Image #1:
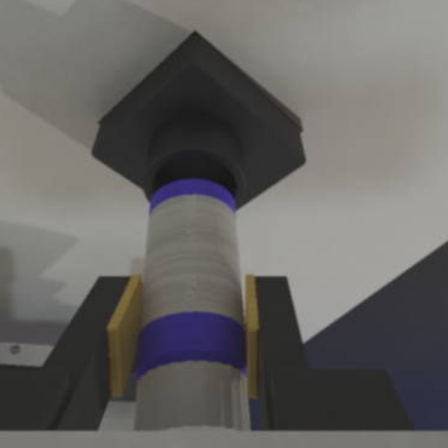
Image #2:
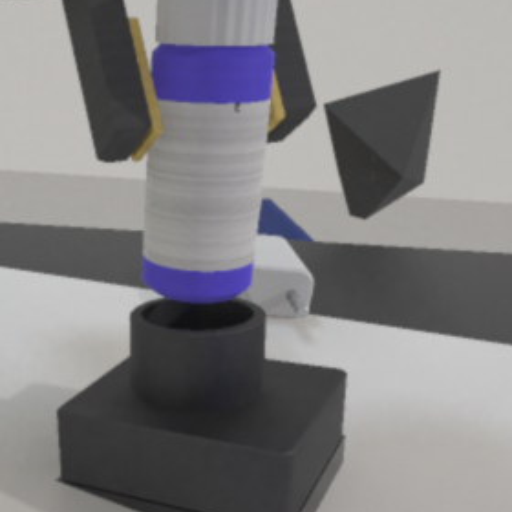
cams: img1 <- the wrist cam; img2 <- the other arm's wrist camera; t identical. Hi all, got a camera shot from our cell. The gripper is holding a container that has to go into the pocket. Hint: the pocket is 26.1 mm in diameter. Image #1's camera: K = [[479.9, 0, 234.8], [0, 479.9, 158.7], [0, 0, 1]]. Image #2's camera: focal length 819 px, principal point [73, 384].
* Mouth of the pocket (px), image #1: [194, 188]
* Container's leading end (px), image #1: [192, 203]
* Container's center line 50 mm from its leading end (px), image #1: [192, 374]
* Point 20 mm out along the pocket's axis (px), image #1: [191, 238]
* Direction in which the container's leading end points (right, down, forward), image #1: [-0.06, -0.69, 0.72]
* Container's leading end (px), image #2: [195, 287]
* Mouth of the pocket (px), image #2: [197, 312]
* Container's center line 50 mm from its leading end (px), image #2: [212, 53]
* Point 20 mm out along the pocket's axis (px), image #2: [197, 227]
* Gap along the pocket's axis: 6 mm
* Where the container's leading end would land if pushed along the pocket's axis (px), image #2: [195, 313]
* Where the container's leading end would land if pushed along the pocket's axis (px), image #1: [193, 188]
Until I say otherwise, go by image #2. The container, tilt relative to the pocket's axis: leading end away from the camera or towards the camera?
Away
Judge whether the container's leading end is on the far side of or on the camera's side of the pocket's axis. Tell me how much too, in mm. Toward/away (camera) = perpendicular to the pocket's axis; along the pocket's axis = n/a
0 mm
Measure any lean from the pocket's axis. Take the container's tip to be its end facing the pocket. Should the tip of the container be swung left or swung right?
It should be swung right.
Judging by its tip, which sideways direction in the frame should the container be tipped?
Right
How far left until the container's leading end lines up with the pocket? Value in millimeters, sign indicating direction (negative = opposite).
0
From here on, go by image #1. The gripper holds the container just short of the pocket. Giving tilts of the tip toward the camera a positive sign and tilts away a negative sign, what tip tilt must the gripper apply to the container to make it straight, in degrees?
-4°
